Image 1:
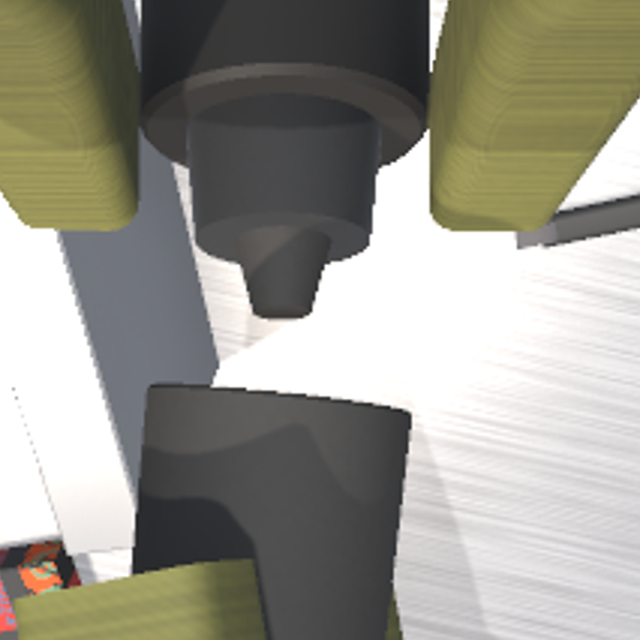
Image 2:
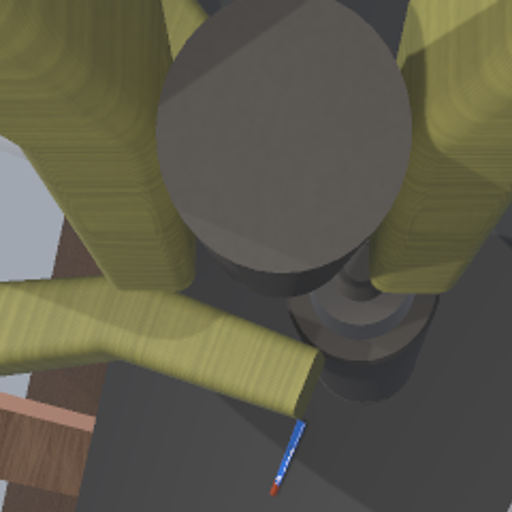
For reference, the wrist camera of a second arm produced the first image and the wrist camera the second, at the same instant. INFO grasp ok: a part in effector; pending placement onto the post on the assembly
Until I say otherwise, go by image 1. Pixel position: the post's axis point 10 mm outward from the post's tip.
[280, 438]
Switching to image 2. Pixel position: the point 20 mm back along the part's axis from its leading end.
[282, 190]
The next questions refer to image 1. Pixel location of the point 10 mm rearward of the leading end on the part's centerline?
[265, 538]
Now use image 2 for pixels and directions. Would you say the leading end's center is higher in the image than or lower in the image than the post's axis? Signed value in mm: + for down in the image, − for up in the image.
-3.9
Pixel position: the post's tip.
[361, 262]
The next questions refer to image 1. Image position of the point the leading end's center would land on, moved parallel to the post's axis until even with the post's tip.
[281, 275]
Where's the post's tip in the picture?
[282, 312]
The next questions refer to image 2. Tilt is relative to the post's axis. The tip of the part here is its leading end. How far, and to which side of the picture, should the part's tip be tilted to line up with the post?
5° to the right
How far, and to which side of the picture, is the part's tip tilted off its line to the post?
5° to the left
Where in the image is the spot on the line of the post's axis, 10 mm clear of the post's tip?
[360, 244]
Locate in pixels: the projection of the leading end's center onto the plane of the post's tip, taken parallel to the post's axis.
[288, 234]
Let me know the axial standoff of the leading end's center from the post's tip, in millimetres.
8.9
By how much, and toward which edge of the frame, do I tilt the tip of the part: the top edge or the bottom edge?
8° toward the bottom edge
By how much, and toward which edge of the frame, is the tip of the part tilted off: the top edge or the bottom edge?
8° toward the top edge
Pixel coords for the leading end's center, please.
[282, 215]
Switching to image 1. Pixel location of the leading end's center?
[280, 399]
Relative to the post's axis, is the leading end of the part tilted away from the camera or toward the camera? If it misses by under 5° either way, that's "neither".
toward
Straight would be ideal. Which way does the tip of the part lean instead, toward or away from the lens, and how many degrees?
Toward the lens, 8°
